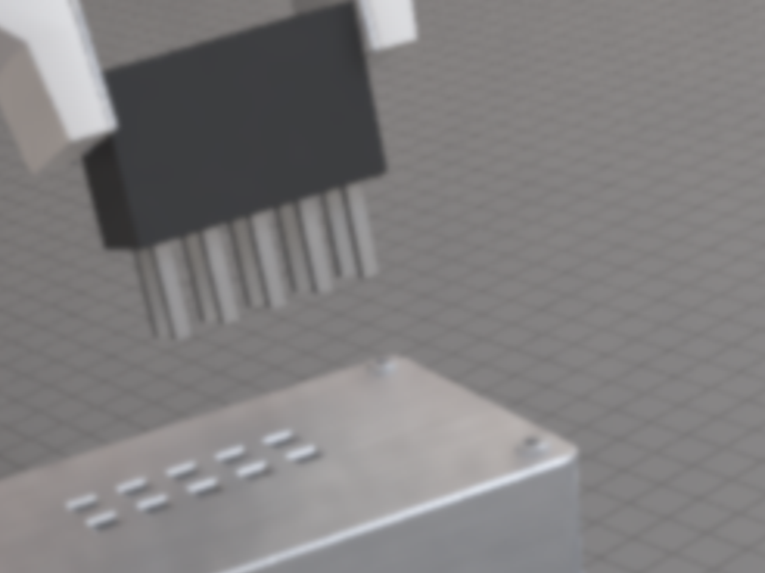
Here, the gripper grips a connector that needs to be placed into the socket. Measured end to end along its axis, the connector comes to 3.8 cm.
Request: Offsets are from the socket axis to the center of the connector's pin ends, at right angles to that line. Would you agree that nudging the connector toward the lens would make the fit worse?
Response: No
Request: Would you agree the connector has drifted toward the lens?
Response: No
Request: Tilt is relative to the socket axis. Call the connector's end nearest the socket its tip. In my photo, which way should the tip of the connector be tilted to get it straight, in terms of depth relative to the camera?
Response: Away from the camera
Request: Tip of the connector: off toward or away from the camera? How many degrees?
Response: Toward, 10°
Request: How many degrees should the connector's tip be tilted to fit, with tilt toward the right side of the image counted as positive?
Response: -5°
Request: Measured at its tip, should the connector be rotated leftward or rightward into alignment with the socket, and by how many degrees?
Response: Leftward, 5°
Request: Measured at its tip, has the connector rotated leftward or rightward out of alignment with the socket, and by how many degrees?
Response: Rightward, 5°
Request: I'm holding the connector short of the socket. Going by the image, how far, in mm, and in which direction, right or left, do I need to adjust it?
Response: 14.1 mm, left
